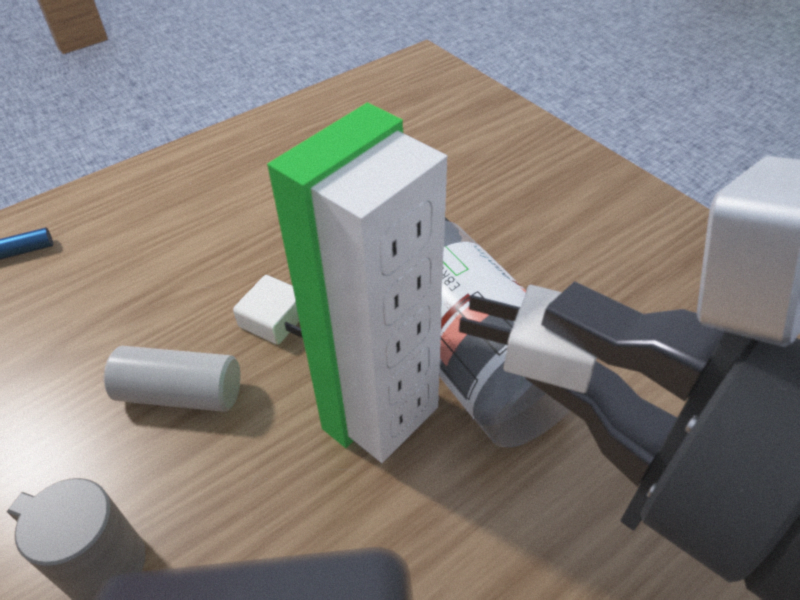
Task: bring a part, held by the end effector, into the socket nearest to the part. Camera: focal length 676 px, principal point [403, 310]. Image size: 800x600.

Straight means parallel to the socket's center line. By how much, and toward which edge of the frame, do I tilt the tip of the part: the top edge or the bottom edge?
17° toward the top edge
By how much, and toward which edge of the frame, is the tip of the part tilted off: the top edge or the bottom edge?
17° toward the bottom edge
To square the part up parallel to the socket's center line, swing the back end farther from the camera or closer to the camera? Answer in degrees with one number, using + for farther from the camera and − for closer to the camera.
-13
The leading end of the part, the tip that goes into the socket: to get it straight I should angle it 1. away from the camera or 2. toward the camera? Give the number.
1
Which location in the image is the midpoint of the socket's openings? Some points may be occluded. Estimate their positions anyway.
[407, 292]
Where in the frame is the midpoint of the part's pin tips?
[464, 312]
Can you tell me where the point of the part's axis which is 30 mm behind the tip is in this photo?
[547, 334]
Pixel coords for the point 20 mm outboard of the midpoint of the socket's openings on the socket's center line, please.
[449, 318]
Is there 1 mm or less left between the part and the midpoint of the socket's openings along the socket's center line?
No
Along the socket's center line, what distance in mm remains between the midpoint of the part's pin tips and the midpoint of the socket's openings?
24 mm
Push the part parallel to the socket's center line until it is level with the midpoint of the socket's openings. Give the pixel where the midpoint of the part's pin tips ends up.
[414, 281]
